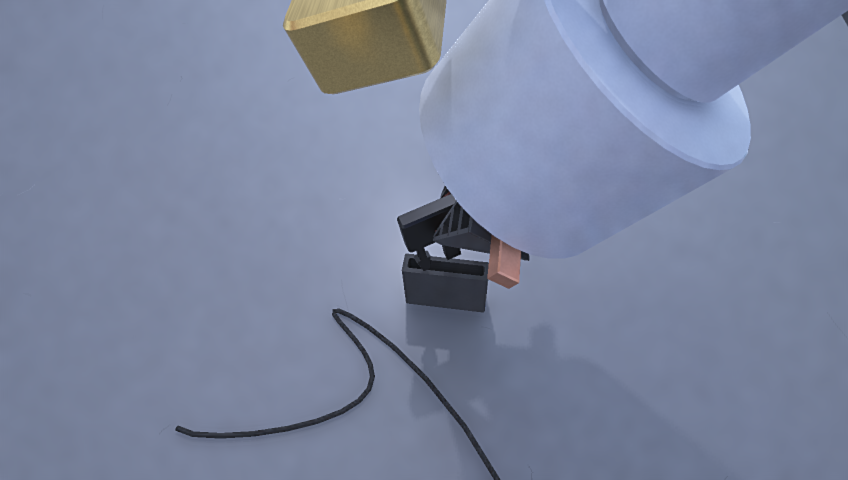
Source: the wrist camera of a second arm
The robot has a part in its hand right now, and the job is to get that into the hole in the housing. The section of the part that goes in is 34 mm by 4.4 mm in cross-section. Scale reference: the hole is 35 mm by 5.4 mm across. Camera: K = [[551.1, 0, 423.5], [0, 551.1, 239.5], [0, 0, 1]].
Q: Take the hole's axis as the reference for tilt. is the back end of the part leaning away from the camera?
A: yes
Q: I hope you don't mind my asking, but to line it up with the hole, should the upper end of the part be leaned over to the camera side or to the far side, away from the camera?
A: Camera side
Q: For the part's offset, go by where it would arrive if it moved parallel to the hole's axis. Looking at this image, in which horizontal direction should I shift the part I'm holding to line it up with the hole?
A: To the left.
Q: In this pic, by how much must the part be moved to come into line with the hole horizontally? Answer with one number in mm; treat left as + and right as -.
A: +3.1 mm
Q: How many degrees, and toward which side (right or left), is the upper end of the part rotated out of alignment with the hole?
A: 7.6° to the left
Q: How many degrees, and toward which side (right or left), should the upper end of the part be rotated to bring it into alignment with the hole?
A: 7.6° to the right
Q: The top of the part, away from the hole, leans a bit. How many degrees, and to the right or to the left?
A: 7.6° to the left
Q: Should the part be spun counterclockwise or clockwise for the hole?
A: Clockwise
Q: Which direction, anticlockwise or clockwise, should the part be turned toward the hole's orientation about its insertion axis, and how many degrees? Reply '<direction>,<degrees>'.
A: clockwise,31.1
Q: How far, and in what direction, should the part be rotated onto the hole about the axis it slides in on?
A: 31.1 degrees clockwise
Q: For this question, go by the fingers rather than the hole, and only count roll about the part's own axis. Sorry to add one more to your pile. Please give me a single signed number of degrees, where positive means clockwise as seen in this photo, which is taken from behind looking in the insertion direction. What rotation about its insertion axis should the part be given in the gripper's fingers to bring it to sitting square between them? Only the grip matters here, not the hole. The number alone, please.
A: 31.2
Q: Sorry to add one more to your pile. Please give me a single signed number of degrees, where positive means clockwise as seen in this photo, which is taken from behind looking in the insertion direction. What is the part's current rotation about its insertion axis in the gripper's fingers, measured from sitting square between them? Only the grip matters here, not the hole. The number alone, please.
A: -31.2
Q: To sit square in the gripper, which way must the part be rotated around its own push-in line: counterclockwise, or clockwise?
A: It must be rotated clockwise, by 31.2 degrees.
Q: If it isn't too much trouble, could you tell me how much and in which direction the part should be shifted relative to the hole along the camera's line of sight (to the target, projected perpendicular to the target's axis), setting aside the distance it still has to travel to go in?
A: 3.6 mm toward the camera
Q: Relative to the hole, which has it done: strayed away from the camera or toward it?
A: away
